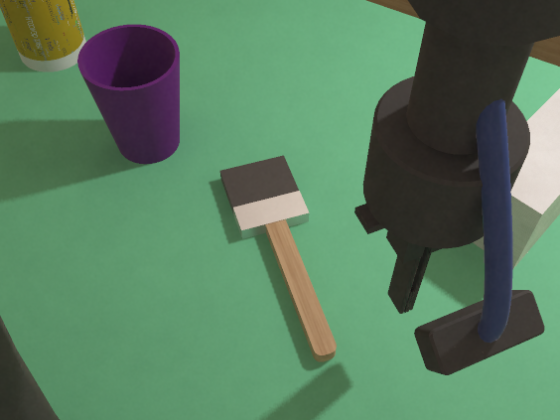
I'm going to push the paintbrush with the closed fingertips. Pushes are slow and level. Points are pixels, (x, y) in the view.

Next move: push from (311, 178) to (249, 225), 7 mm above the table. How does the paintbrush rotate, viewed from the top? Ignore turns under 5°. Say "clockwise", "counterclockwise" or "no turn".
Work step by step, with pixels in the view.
In the view, it goes mostly left.
The center of mass is at (276, 227).
The push's line passes above the center of mass.
Pushing left, above the center of mass, turns it counterclockwise.
Answer: counterclockwise
